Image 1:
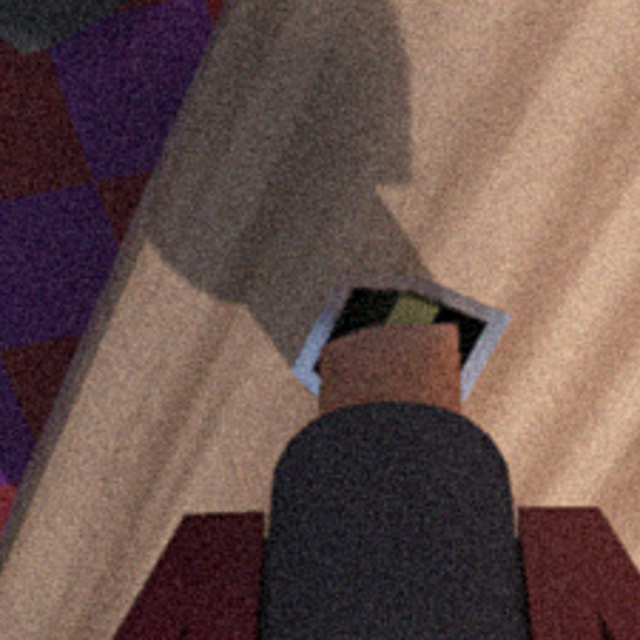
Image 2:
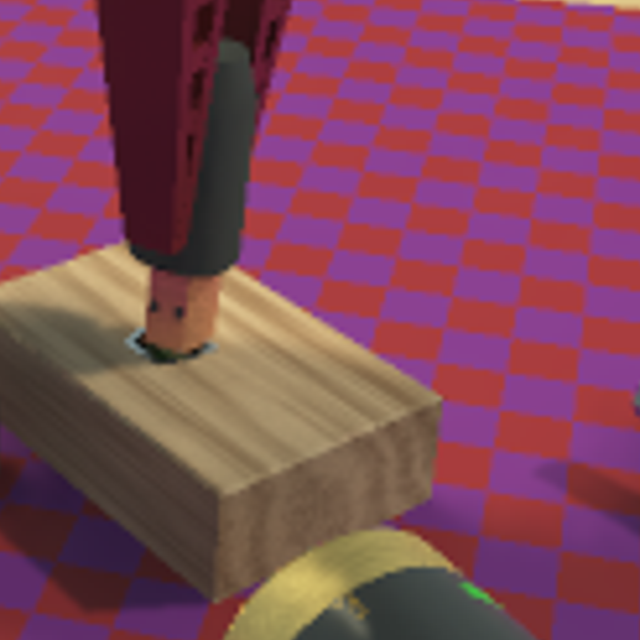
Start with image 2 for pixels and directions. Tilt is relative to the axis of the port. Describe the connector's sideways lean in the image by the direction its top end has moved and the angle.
Right, 3°
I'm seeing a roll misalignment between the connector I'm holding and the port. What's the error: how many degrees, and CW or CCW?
25° CCW
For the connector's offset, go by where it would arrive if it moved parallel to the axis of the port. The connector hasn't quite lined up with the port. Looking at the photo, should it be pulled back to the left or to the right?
It should be pulled back to the left.
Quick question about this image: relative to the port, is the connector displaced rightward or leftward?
It's displaced rightward.
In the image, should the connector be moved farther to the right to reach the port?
No
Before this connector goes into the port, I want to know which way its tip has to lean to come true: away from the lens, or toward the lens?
Away from the lens
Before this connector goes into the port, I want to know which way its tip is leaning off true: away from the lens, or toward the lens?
Toward the lens
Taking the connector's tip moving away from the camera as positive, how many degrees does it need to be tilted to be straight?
2°
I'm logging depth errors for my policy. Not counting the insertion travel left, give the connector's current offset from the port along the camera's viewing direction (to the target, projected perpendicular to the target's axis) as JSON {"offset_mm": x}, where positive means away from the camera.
{"offset_mm": -1}
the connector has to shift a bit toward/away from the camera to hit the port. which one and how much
away, 1 mm
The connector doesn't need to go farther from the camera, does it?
Yes, it does.
